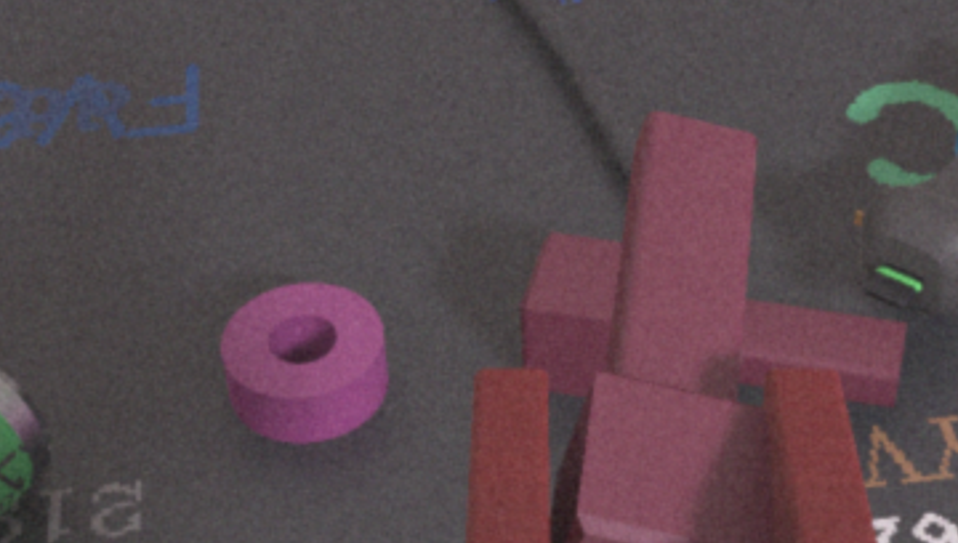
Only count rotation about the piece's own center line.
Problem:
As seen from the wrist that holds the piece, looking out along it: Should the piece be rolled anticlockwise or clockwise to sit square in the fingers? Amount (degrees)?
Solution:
12° anticlockwise

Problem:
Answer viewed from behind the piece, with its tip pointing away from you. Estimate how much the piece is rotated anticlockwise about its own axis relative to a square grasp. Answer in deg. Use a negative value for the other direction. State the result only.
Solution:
-12

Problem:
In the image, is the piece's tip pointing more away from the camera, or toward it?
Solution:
Away
